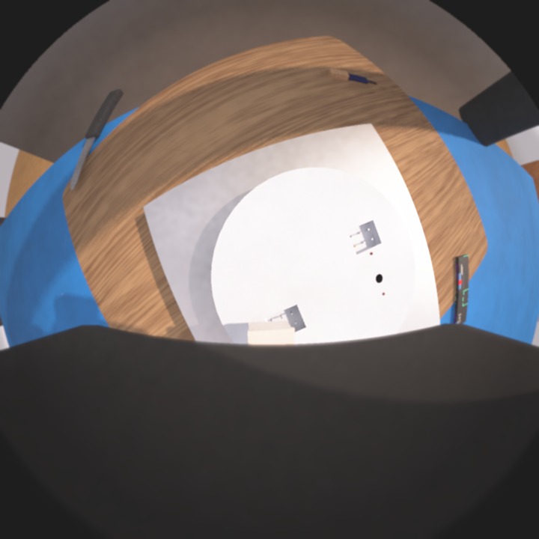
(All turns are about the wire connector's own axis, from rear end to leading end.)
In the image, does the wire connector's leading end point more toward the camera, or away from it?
Away
